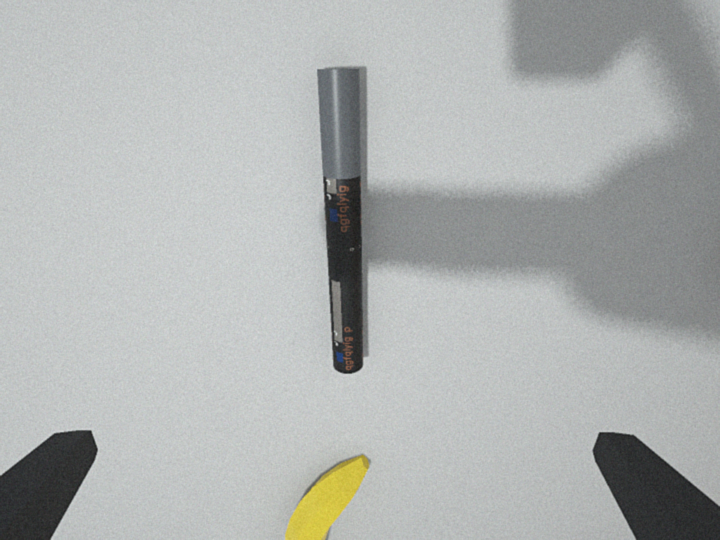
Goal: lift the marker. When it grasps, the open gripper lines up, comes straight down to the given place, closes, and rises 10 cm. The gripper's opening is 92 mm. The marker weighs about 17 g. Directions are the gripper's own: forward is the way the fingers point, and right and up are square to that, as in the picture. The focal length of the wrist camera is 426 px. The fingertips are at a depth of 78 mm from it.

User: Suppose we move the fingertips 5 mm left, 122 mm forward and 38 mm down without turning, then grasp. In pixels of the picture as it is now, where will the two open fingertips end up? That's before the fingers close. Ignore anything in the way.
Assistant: (243, 291) and (435, 294)

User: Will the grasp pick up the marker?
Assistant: Yes.

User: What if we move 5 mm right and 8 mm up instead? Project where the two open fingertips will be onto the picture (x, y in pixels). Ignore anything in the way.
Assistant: (111, 408) and (632, 410)

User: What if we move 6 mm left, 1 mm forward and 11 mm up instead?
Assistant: (43, 387) and (573, 390)

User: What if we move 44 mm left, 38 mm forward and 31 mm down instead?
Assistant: (39, 409) and (354, 410)

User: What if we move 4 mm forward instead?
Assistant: (107, 421) and (584, 423)

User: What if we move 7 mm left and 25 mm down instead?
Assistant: (91, 525) and (532, 524)
